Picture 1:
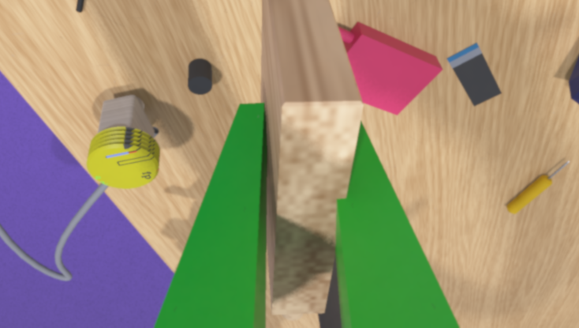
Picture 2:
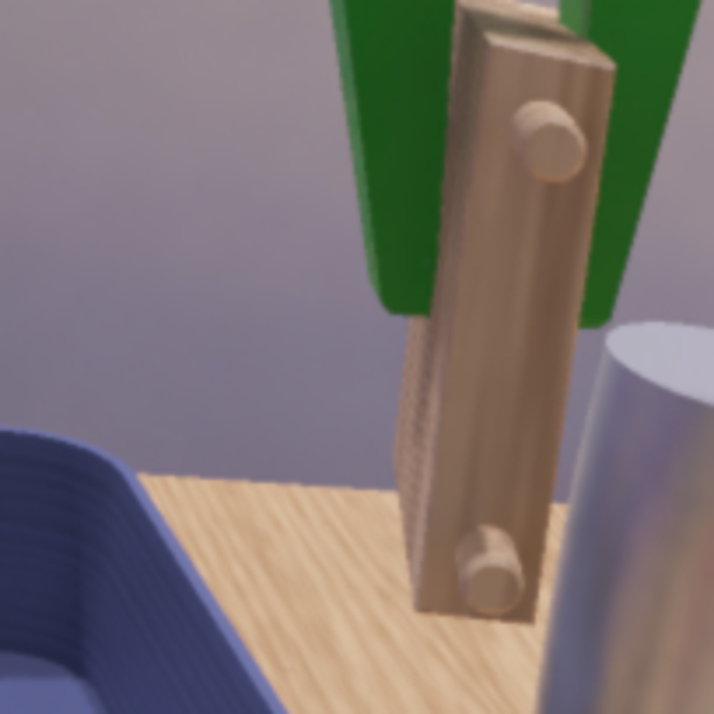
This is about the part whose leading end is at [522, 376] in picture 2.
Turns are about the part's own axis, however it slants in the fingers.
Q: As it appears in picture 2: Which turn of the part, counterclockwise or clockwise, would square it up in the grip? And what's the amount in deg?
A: Counterclockwise, 4 degrees
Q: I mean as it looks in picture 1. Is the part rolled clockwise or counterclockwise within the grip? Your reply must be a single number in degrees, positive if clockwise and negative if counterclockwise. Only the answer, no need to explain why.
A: -4
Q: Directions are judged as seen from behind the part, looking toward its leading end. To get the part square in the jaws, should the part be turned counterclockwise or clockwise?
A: Clockwise
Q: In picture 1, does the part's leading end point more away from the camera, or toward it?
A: Away
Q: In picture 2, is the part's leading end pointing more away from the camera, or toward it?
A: Toward
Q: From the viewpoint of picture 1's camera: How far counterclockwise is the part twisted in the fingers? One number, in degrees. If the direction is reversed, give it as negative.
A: 4
